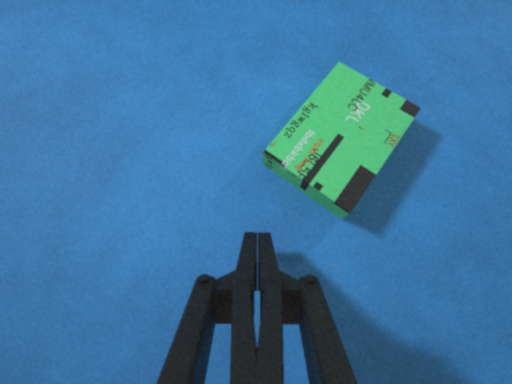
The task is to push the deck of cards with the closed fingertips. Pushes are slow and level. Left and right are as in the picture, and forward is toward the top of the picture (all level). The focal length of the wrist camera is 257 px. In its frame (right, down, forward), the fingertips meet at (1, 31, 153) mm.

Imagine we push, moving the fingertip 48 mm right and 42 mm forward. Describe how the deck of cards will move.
It slides, and turns counterclockwise by about 10° (seen from above).
